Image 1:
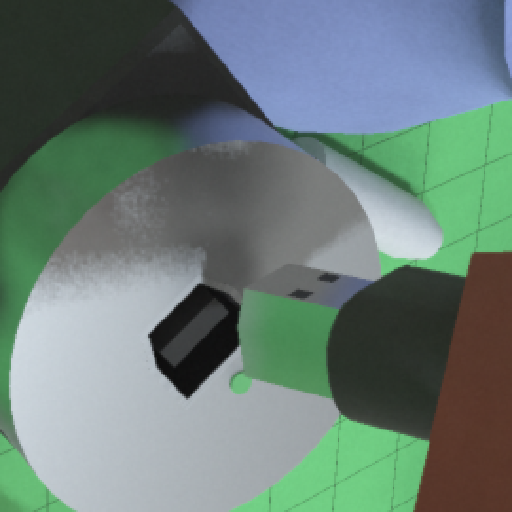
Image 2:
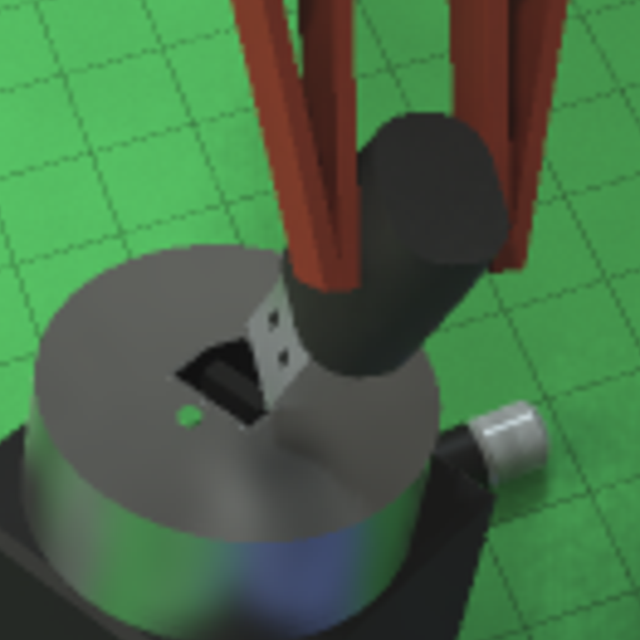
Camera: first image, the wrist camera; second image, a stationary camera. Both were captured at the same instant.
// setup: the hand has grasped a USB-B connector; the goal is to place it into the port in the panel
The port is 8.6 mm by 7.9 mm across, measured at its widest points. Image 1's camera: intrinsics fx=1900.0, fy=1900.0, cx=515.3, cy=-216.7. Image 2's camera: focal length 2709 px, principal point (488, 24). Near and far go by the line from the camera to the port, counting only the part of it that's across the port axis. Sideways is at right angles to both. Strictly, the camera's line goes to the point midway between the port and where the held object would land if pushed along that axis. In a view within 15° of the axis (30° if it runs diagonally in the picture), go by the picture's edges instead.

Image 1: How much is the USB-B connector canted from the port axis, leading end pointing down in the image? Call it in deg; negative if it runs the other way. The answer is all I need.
20.1
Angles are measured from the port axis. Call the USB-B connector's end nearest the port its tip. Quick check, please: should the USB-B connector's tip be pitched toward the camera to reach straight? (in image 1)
No
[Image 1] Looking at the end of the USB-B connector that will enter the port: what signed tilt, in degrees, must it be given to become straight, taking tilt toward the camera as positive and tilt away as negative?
-8.0°
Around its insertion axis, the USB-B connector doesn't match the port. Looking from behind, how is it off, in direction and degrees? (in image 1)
Clockwise by 33.0°
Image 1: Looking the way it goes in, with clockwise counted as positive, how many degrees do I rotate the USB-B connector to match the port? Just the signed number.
-33.0
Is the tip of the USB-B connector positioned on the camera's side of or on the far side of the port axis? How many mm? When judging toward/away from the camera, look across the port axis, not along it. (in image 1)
Far side, 0.3 mm
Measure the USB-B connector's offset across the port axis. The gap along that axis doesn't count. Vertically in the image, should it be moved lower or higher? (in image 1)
Lower
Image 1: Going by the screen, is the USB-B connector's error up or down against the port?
The error is up on the screen.
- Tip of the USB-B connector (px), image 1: (269, 315)
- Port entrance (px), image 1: (198, 335)
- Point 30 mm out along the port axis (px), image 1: (374, 502)
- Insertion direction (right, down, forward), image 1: [-0.57, -0.18, 0.80]
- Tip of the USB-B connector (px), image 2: (295, 364)
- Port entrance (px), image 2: (240, 378)
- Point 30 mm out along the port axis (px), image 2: (288, 115)
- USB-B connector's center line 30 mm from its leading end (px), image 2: (431, 199)
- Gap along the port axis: 5.4 mm
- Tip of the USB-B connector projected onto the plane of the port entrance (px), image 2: (287, 408)
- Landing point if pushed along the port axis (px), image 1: (240, 291)
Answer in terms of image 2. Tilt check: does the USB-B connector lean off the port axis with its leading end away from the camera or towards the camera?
Away
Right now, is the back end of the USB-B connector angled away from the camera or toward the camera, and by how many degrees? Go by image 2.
Toward the camera, 16.2 degrees
